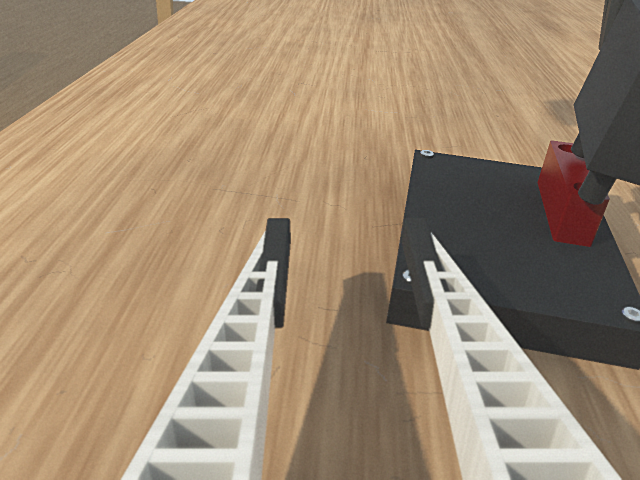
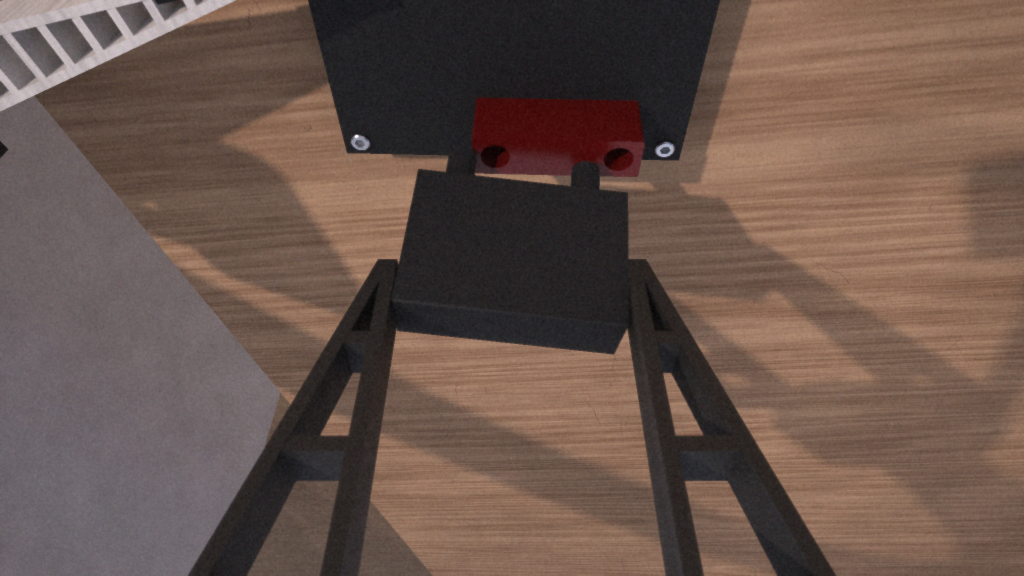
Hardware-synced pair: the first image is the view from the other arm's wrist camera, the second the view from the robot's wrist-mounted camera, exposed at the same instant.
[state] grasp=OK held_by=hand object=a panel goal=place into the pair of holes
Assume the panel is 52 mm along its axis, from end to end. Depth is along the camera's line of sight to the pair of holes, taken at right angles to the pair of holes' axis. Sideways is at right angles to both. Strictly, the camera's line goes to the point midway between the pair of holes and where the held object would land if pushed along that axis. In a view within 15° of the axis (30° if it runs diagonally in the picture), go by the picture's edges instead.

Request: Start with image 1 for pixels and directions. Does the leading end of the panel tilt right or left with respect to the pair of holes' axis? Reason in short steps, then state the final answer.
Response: Leading end at (584, 174)
30 mm back along its center line: (629, 92)
If it were straight, that would be at (615, 88)
The difference has a component of 14.7 px right
At about 3.51 px/mm, that's 14.7 / 3.51 = 4.2 mm
Its tail end leans asin(4.2 / 30) = 8° that way, so its leading end points left
So: left
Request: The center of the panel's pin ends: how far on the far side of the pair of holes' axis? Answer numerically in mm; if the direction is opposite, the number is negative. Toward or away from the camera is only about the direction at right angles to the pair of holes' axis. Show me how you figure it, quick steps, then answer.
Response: Image 1: leading end at (584, 174), pair of holes at (577, 167)
Image 2: leading end at (524, 162), pair of holes at (556, 158)
Let g be the gap along the axis, d the offset away from image 1's camera, and s the offset to the right in image 1
s ≈ 3.2 mm
In image 1 it looks -1.9 mm out along the axis: 0.93 g + 0.36 d = -1.9
In image 2 it looks -8.9 mm across the axis (right is positive): 0.94 d - 0.35 s = -8.9
Solving: g = 1.2 mm, d = -8.3 mm
So: -8.3
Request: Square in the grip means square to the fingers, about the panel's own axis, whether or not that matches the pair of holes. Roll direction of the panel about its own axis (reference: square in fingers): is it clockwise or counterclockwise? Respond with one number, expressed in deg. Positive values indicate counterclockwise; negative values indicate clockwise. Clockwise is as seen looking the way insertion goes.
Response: -4
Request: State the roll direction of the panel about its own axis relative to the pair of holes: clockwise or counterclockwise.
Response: clockwise
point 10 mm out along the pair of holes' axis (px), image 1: (586, 140)
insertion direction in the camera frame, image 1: [-0.06, 0.84, 0.54]
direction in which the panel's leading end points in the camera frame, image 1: [-0.18, 0.78, 0.60]
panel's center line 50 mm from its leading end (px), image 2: (508, 321)
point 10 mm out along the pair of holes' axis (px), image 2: (557, 182)
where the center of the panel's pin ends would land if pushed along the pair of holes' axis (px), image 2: (524, 159)
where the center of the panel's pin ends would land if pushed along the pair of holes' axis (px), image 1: (583, 178)
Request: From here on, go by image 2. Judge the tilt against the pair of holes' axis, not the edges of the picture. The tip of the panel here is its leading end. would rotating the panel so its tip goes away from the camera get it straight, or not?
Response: yes
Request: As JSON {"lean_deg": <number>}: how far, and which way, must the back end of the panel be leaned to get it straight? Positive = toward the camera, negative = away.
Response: {"lean_deg": 7}
